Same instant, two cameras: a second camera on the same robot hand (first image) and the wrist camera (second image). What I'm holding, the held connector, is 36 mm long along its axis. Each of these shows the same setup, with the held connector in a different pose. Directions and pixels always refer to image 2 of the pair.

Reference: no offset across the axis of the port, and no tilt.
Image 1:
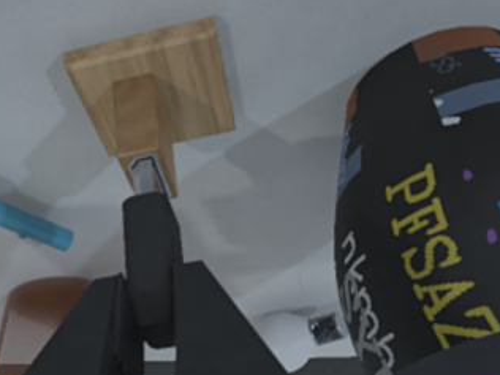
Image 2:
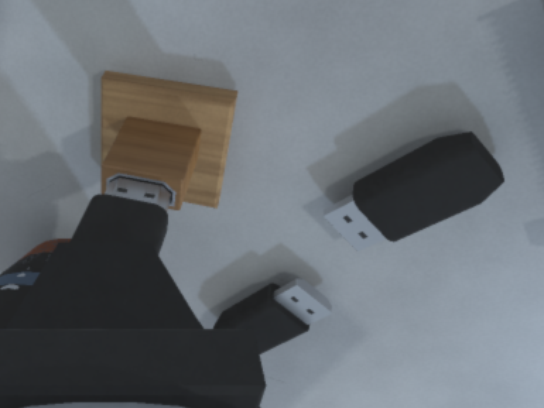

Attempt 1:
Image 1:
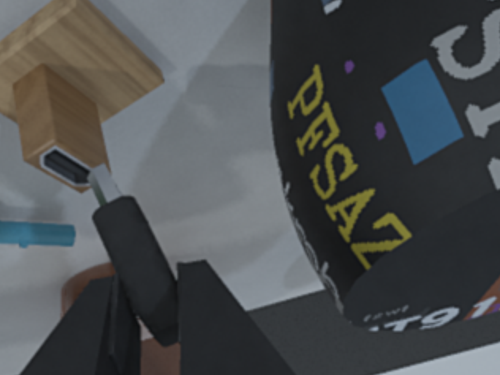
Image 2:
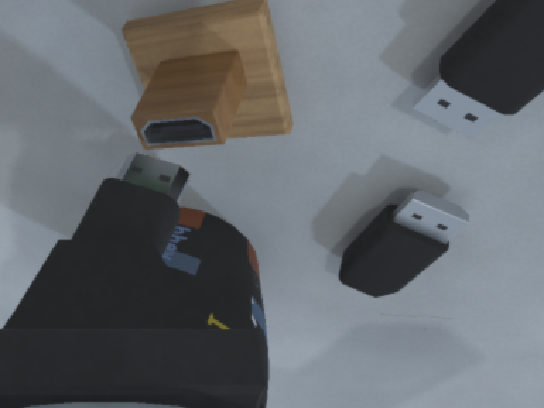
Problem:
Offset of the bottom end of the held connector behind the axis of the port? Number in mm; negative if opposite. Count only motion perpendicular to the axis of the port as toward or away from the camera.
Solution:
6.4
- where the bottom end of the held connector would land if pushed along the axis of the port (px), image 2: (165, 150)
